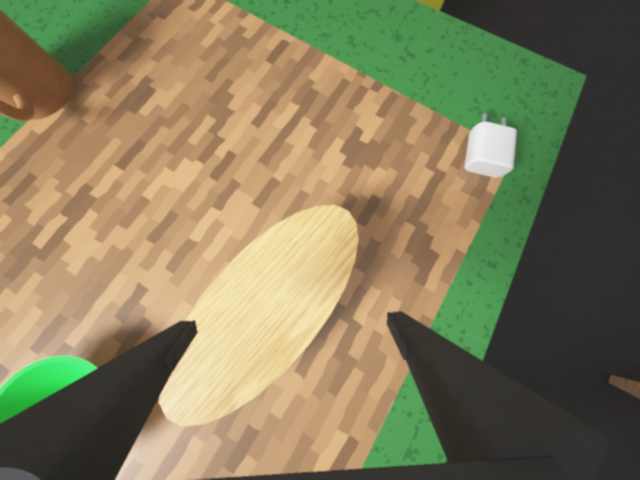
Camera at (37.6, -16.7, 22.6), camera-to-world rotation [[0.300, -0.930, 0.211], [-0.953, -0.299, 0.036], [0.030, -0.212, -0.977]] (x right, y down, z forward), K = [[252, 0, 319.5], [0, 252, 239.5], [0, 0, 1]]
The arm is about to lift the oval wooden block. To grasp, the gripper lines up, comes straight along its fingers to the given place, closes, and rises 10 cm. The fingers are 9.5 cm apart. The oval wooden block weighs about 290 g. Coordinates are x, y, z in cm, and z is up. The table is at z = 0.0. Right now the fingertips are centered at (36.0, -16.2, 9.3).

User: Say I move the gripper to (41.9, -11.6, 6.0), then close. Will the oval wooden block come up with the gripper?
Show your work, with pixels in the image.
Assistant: Open fingertips: (189, 211) and (329, 208)
Their height above the table: 6.0 cm
Way in: clear.
Between the pads: nothing. They close 1.9 cm short of it.
Answer: No.
